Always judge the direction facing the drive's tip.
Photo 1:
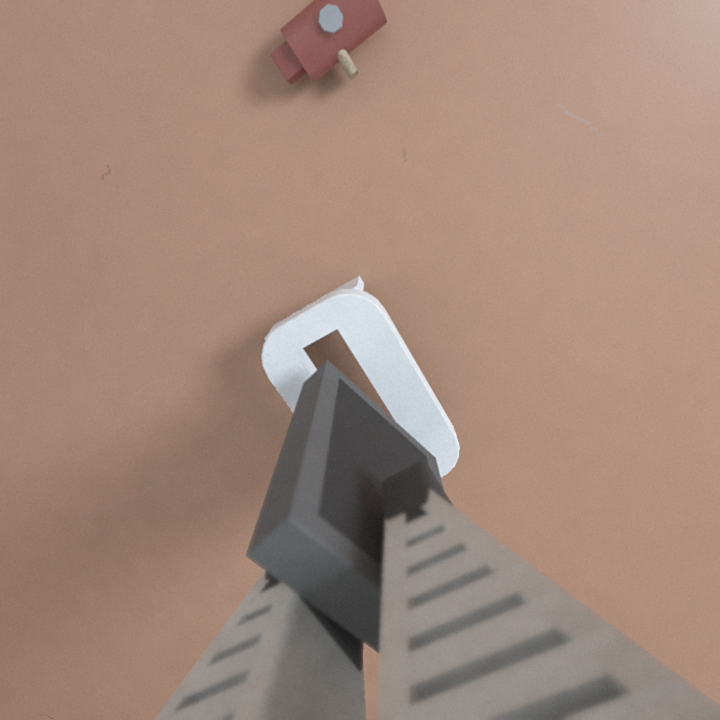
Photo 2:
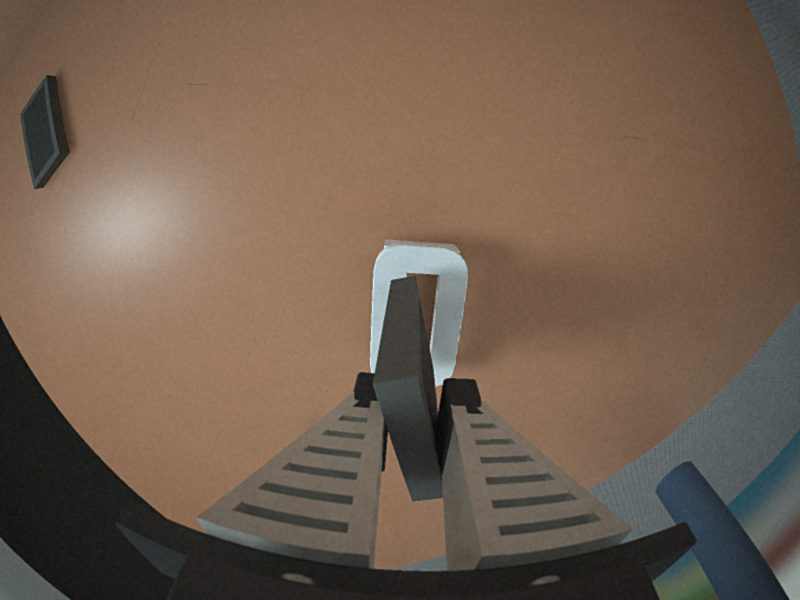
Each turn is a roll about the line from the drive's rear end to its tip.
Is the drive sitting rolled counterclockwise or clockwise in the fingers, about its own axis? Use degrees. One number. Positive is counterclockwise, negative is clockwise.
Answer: -15
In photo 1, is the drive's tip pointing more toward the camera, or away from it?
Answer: Away
